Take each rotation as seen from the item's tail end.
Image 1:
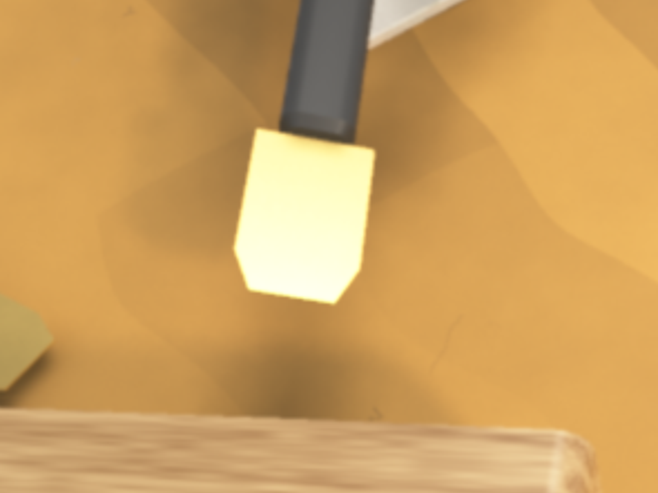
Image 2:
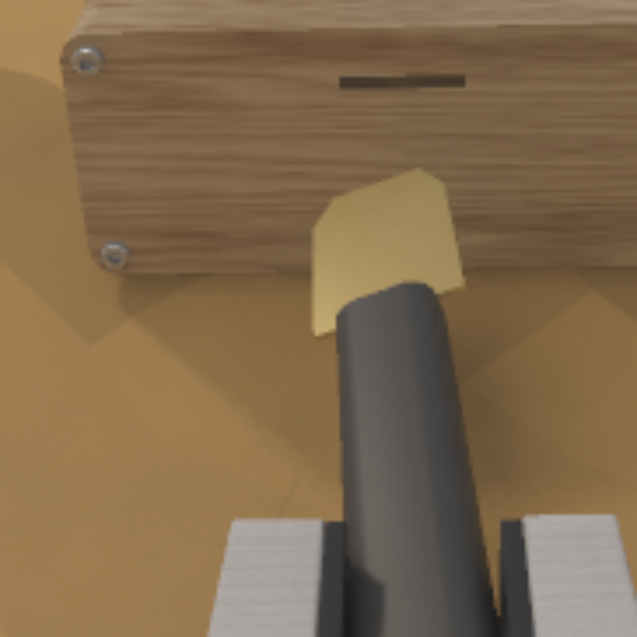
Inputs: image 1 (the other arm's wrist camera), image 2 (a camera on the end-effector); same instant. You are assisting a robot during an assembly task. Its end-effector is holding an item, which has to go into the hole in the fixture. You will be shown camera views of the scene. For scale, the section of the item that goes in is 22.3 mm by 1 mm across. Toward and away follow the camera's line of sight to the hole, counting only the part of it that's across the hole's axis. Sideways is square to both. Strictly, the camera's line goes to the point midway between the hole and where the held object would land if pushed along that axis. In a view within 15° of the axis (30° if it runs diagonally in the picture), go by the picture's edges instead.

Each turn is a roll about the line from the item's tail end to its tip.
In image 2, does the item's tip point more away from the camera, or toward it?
Away
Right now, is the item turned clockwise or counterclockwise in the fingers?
Counterclockwise
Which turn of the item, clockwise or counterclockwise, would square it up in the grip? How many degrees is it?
19° clockwise
